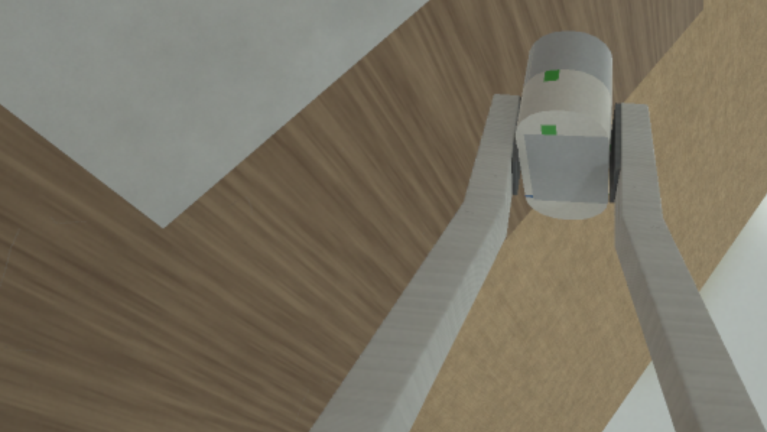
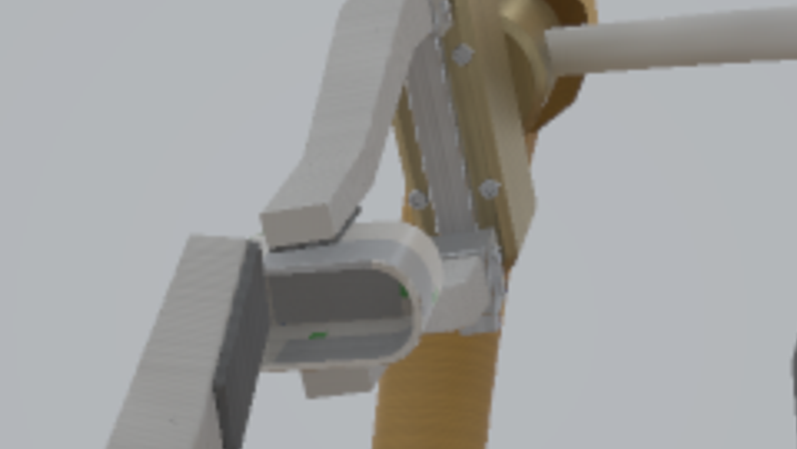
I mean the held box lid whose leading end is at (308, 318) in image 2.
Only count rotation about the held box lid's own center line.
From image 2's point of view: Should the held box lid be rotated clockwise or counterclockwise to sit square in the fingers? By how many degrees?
counterclockwise, 5.1°
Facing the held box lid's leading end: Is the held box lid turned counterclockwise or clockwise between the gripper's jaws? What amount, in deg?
clockwise, 5.1°
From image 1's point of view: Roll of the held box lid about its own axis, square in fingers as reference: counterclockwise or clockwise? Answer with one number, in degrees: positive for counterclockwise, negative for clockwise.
5.1
